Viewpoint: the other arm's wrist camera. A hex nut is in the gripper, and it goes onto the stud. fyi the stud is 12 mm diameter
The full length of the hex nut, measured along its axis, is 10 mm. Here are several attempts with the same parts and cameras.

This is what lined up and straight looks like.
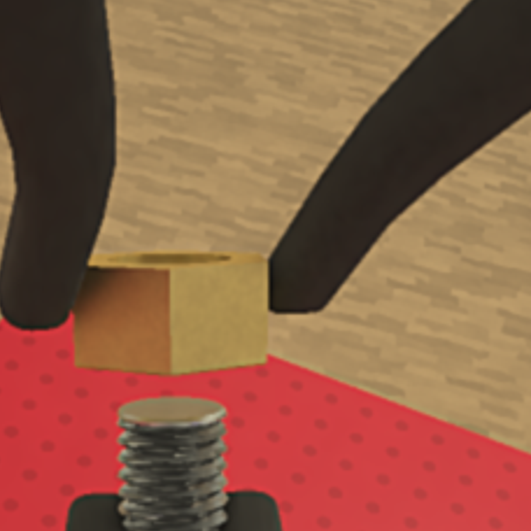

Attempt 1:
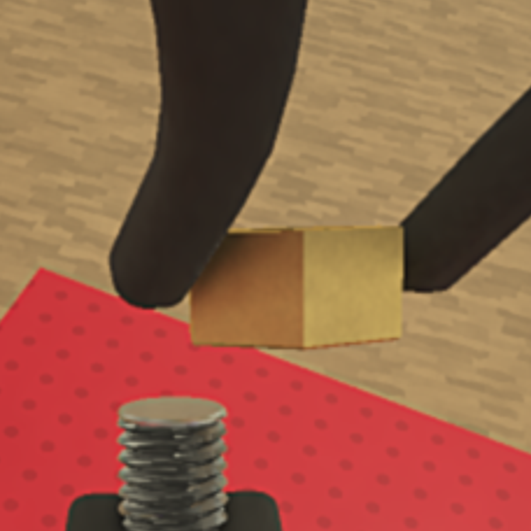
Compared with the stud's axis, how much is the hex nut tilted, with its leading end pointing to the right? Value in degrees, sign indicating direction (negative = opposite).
1
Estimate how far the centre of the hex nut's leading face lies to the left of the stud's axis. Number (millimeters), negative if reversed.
-12.0
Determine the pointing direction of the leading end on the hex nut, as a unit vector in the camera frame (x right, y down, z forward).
[0.03, 0.97, 0.23]

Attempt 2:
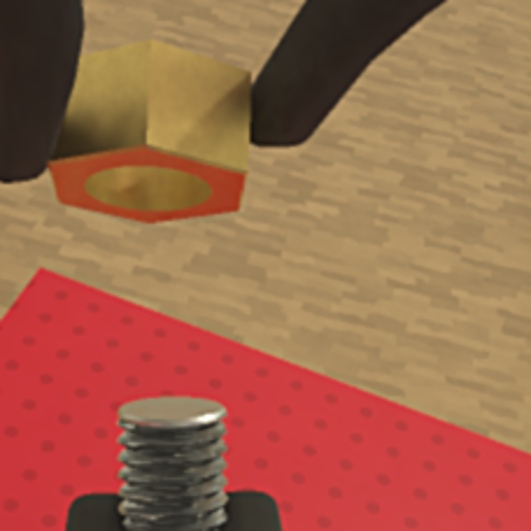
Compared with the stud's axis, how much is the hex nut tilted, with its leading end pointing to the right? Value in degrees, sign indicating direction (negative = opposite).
-3
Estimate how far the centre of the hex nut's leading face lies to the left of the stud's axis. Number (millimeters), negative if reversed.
2.0
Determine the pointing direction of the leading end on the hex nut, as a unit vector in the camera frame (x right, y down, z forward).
[-0.04, 0.99, -0.10]

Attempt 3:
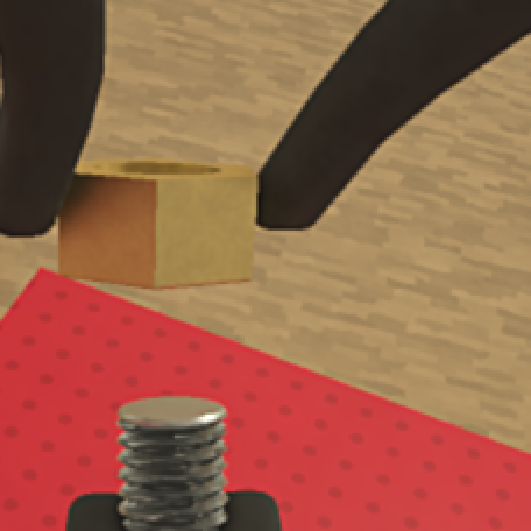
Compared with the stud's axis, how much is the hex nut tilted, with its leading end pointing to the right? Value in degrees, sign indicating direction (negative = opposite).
-2
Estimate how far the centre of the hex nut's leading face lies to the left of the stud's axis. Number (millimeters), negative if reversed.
1.4
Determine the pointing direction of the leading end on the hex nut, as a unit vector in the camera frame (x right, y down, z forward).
[-0.03, 0.94, 0.35]

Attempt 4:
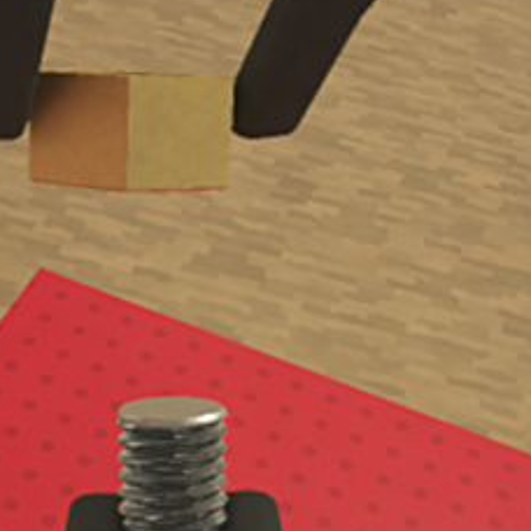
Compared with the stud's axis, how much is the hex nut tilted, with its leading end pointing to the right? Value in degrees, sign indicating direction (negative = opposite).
-3
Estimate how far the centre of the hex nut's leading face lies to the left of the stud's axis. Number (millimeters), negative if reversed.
3.8
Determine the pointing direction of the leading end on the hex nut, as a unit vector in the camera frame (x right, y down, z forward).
[-0.04, 0.93, 0.36]

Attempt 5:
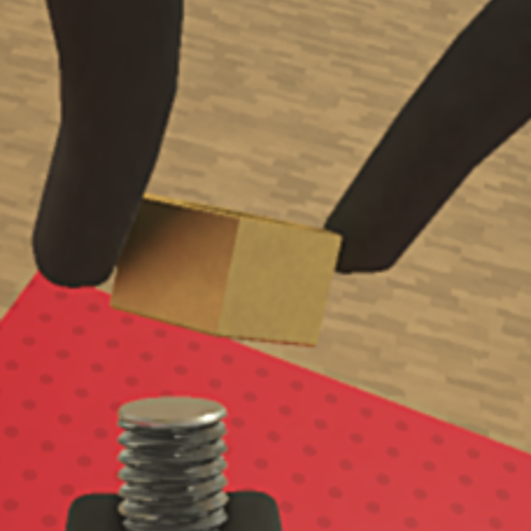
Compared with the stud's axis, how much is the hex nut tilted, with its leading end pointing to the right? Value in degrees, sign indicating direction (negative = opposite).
-12
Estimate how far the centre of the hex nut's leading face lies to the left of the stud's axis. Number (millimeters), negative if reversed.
-4.0
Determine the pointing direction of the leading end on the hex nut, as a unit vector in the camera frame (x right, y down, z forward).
[-0.19, 0.95, 0.26]

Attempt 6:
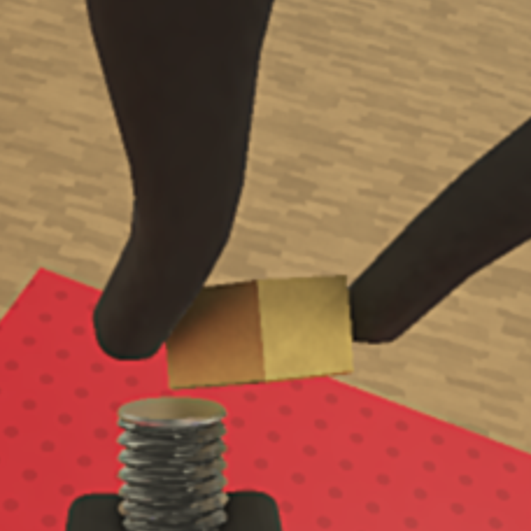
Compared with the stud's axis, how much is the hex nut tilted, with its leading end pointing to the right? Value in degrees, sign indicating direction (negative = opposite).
5
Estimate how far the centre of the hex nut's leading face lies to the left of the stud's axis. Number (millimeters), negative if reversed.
-9.3
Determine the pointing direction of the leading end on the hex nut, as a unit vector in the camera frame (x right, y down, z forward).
[0.09, 0.99, 0.10]

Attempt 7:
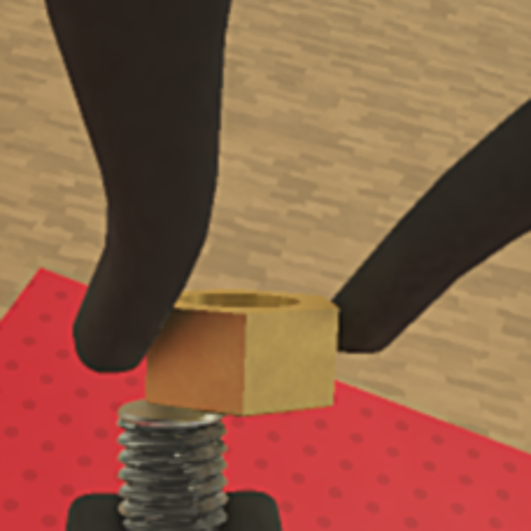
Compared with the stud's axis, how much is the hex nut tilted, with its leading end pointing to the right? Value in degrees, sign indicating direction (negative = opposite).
-2
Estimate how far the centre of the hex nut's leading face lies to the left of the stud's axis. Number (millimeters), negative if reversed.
-6.9
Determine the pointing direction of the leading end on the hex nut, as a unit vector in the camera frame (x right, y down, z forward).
[-0.02, 0.96, 0.27]
